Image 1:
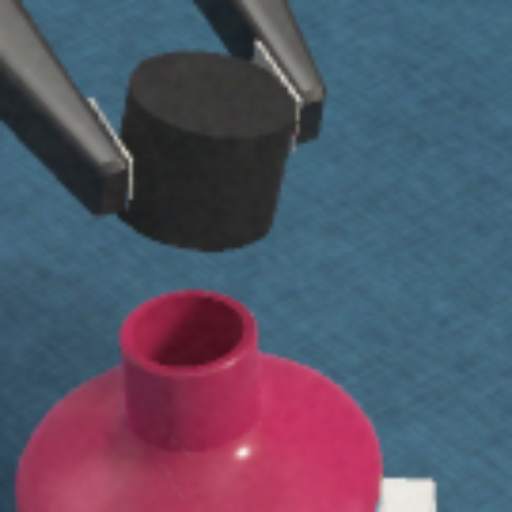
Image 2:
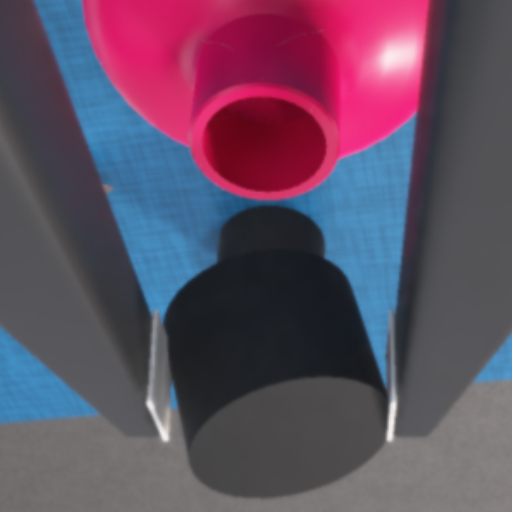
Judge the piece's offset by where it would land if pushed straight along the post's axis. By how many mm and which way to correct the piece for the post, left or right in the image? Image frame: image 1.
2.6 mm left

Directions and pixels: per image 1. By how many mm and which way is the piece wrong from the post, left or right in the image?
2.6 mm right

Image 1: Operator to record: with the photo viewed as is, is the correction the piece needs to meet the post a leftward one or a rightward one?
Leftward

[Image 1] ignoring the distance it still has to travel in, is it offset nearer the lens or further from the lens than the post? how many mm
nearer the lens, 5.2 mm

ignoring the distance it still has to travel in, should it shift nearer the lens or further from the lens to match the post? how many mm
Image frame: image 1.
further from the lens, 5.2 mm

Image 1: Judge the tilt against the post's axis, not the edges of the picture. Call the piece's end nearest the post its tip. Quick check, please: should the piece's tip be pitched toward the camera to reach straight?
No

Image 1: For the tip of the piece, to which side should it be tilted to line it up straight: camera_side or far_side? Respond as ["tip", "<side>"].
["tip", "far_side"]

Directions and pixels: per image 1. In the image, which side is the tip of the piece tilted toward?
Left

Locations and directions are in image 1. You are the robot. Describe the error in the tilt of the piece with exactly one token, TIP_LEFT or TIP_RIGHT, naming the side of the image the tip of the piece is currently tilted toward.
TIP_LEFT
